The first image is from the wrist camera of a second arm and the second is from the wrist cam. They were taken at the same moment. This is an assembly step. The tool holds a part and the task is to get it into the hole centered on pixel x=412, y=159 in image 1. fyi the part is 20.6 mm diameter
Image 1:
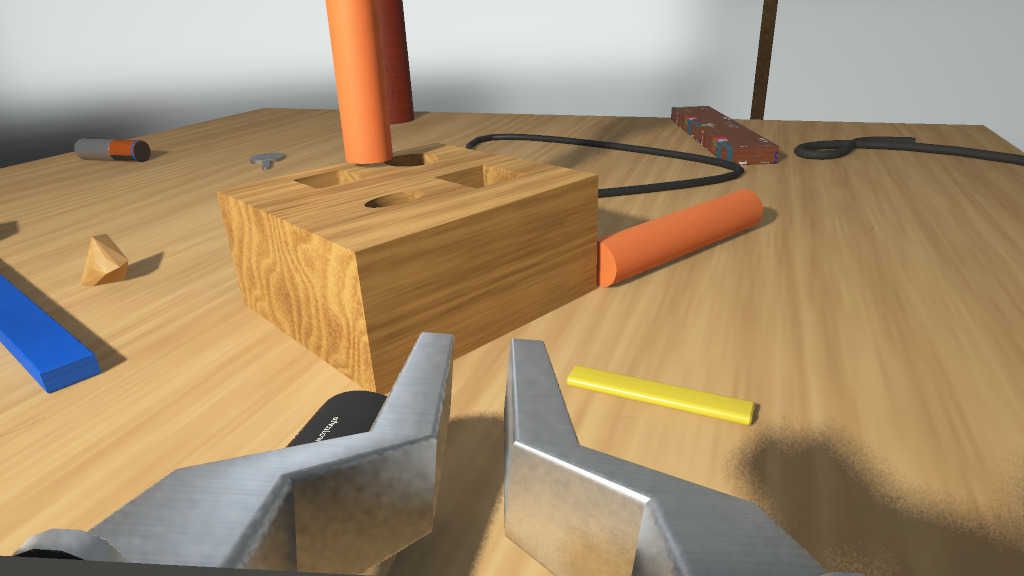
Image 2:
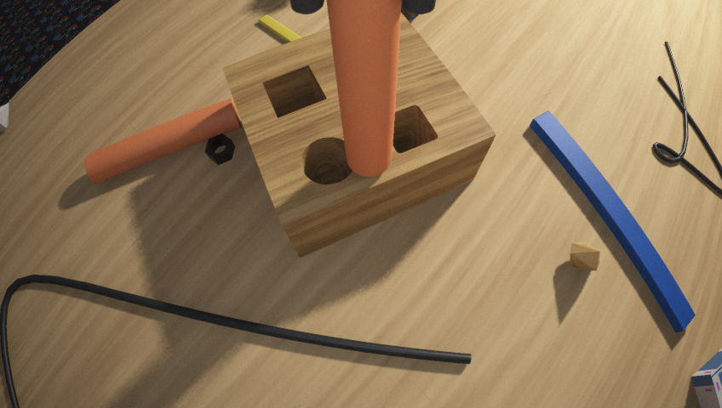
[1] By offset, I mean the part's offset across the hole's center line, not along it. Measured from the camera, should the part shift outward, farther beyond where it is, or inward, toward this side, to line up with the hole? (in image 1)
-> Outward
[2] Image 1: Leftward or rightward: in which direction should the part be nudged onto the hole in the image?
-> Rightward
